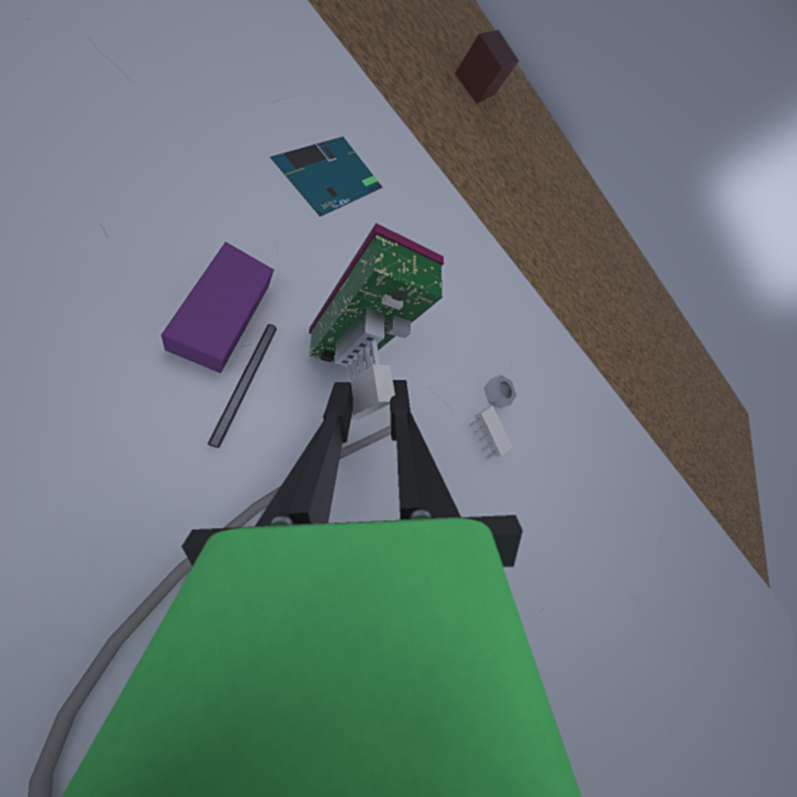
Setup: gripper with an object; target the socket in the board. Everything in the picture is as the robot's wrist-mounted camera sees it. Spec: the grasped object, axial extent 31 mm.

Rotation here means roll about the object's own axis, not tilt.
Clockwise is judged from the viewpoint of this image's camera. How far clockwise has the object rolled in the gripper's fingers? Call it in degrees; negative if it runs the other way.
+30

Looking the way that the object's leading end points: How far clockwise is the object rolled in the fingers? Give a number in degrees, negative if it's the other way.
+30

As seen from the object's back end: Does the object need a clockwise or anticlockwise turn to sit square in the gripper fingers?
anticlockwise

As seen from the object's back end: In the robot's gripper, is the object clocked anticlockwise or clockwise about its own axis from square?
clockwise
